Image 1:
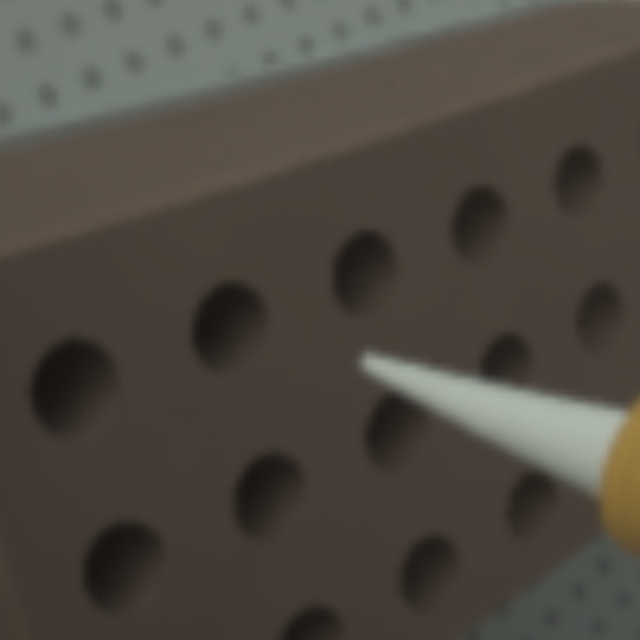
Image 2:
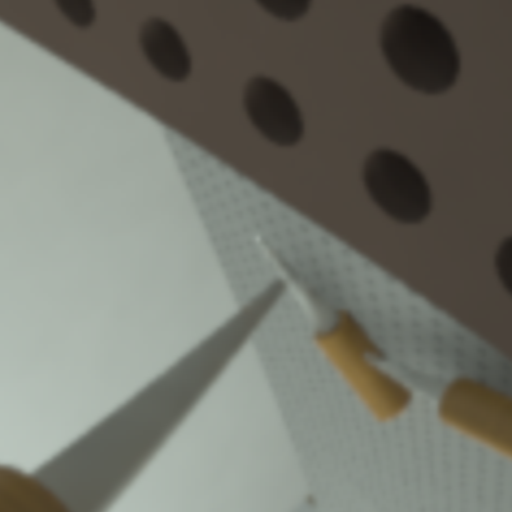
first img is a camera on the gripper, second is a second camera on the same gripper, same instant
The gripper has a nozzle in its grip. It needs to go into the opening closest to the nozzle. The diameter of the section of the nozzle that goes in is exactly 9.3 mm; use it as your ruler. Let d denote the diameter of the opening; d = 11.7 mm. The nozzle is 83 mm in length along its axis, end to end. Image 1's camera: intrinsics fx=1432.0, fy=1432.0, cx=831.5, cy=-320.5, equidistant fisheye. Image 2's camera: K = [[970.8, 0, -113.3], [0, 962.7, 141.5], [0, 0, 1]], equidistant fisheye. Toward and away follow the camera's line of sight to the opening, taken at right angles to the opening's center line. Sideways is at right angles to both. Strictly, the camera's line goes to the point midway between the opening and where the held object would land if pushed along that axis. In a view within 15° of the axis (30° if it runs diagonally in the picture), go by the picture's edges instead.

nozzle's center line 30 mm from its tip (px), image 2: [118, 448]

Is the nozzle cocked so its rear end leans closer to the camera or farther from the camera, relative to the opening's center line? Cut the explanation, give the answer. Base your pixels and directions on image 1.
closer

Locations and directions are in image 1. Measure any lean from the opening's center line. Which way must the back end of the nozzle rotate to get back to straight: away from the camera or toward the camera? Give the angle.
Away from the camera, 5°
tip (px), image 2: [281, 284]
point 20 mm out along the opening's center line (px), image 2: [302, 270]
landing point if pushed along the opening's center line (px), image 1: [233, 326]
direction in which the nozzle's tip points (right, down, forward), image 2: [0.76, -0.51, 0.40]
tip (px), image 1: [369, 363]
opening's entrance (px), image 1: [231, 329]
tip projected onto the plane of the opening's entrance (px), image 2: [393, 186]
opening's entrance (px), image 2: [396, 186]

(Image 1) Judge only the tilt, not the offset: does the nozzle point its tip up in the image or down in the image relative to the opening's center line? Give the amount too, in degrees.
up, 5°
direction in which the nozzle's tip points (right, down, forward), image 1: [-0.81, 0.09, 0.57]
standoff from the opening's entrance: 23 mm
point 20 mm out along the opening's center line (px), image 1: [345, 361]
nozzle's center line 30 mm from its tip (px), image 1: [567, 439]
